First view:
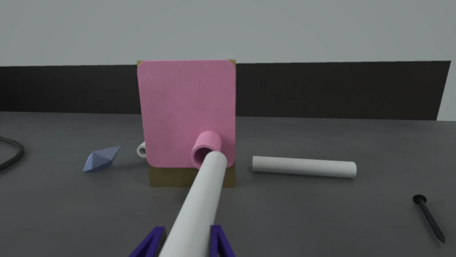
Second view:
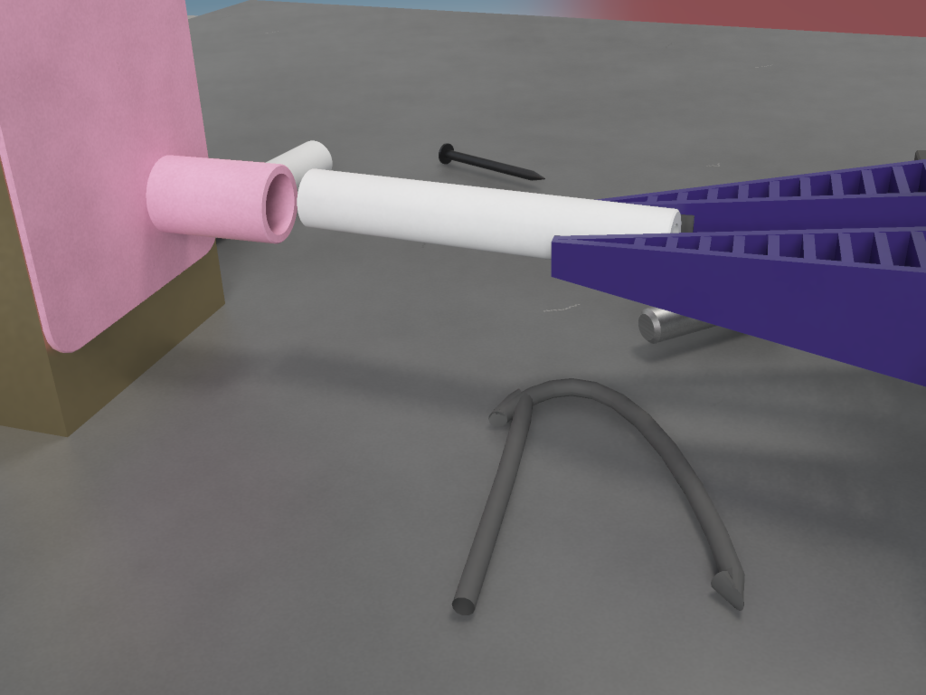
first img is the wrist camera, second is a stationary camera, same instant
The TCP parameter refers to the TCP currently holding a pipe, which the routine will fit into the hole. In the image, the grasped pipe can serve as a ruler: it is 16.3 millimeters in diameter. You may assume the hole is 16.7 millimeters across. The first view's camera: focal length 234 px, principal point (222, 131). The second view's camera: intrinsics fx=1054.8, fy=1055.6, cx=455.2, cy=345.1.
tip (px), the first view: (215, 161)
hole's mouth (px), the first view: (204, 157)
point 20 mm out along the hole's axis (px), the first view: (201, 169)
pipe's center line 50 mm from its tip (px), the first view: (202, 200)
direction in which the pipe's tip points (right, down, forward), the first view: [0.11, -0.28, 0.95]
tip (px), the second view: (312, 198)
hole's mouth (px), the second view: (280, 204)
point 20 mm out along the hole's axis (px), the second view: (347, 210)
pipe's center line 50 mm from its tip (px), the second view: (479, 218)
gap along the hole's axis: 5.4 mm
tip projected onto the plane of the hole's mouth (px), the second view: (294, 196)
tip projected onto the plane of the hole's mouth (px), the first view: (216, 158)
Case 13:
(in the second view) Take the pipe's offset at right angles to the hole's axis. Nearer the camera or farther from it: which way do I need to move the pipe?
Nearer the camera.
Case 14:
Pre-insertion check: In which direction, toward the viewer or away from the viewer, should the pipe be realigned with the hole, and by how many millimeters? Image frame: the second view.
Toward the viewer, 8.2 mm
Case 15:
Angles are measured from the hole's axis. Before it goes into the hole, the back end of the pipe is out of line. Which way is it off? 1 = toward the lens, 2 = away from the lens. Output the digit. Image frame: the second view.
1
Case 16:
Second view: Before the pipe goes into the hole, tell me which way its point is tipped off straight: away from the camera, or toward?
Away
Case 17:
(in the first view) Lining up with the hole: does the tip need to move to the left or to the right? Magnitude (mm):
left, 8.5 mm
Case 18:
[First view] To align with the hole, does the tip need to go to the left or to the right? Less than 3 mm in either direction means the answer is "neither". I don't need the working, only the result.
left
